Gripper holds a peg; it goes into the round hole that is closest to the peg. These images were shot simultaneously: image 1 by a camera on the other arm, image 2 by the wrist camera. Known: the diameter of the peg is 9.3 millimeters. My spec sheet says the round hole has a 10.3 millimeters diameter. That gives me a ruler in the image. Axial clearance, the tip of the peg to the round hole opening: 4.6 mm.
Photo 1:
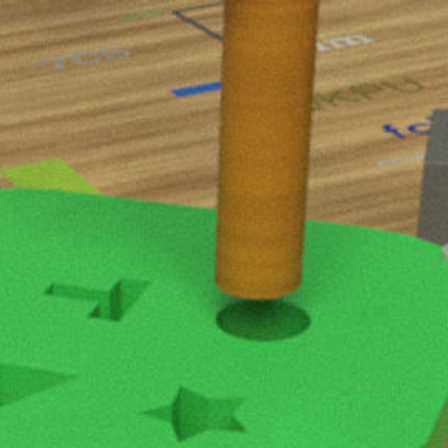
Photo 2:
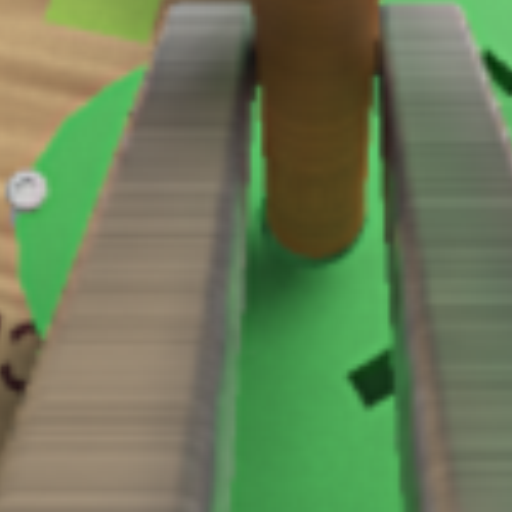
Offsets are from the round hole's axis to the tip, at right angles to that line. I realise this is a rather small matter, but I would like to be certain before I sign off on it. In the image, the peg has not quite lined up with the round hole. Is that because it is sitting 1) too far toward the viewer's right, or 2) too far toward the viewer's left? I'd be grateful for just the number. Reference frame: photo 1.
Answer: 2
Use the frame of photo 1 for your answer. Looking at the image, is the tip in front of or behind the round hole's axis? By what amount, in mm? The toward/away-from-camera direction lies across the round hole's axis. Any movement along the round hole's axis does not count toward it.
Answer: behind, 0.4 mm
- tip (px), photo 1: x=257, y=280
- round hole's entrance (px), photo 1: x=262, y=320
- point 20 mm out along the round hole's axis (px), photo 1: x=271, y=145
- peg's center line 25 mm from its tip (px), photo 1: x=268, y=53
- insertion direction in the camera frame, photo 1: [0.07, 0.84, 0.54]
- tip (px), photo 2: x=315, y=209
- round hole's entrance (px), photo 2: x=312, y=215
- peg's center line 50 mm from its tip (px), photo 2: x=315, y=15
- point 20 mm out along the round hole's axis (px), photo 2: x=312, y=150
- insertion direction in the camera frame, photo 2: [0.00, 0.47, 0.88]
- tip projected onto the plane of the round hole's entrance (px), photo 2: x=315, y=223
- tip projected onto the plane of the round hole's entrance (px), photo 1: x=255, y=318
